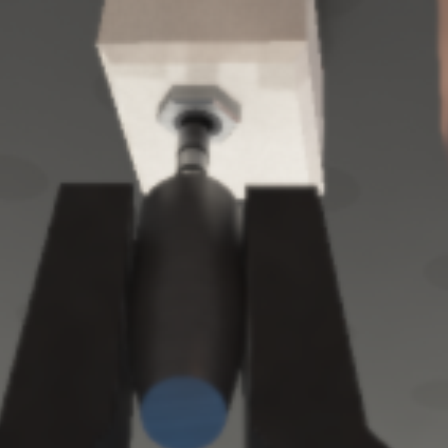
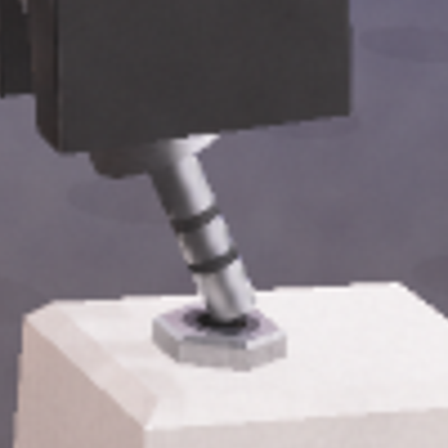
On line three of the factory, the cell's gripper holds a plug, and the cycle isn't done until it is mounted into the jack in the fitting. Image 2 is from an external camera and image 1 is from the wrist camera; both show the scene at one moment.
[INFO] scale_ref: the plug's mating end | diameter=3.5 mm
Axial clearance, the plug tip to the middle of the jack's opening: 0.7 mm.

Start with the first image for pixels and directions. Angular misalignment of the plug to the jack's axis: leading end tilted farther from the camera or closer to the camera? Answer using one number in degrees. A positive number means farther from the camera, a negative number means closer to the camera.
27
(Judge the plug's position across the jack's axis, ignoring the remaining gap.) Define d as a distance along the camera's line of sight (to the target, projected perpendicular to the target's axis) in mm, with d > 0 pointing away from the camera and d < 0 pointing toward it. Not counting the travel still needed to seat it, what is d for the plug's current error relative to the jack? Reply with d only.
1.0
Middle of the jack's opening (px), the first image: (198, 123)
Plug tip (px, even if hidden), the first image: (193, 134)
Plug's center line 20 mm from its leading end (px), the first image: (188, 265)
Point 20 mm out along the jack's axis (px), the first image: (180, 321)
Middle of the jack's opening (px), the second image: (220, 321)
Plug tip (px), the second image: (236, 314)
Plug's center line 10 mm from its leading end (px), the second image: (183, 191)
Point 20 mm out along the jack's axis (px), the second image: (246, 49)
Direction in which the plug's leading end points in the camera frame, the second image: [0.36, 0.86, 0.37]
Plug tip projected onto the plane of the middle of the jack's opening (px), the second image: (235, 323)
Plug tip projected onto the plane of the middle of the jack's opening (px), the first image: (193, 128)
